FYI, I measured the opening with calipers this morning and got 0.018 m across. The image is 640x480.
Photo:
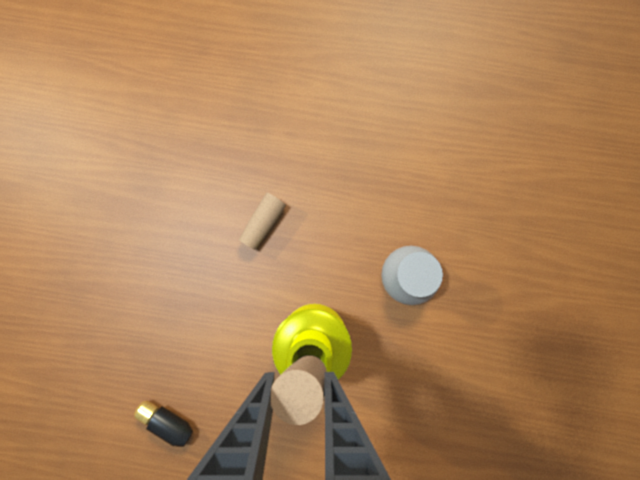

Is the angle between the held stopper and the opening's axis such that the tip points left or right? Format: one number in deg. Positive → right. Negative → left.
4
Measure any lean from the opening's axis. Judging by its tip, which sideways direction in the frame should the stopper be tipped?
Left
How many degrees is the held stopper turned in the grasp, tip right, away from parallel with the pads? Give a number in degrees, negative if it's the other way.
4
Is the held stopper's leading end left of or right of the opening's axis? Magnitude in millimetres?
1.2 mm right
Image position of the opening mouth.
(309, 362)
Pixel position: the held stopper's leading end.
(309, 373)
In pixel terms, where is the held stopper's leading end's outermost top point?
(309, 355)
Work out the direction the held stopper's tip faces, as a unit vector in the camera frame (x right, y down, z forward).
[0.08, 0.10, 0.99]
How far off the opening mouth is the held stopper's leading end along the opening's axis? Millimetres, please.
Can't tell exactly from nearly end-on: roughly 17 to 42 mm. A side view would settle it.
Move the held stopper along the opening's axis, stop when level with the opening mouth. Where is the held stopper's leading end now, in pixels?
(311, 361)
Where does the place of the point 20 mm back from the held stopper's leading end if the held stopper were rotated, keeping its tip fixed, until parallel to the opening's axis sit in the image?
(308, 383)
